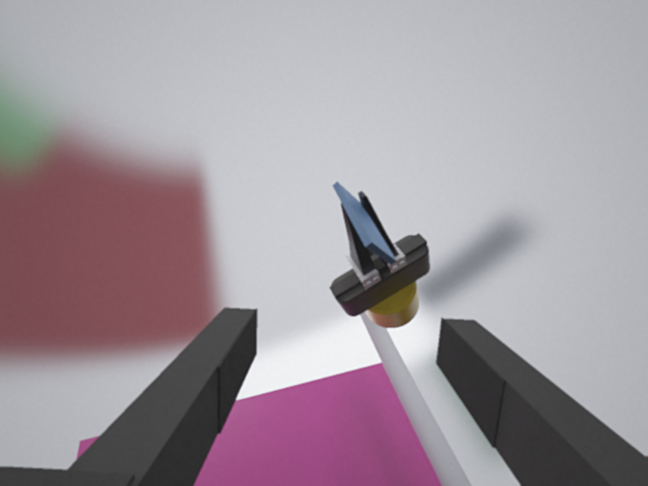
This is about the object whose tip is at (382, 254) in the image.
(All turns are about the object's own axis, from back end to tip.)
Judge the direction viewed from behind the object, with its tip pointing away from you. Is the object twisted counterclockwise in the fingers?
No
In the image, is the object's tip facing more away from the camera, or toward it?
Toward
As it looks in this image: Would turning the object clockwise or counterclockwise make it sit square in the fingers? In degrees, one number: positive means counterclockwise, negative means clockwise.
-19.9
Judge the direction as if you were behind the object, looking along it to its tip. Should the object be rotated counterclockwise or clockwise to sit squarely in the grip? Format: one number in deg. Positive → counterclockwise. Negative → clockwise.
+19.9
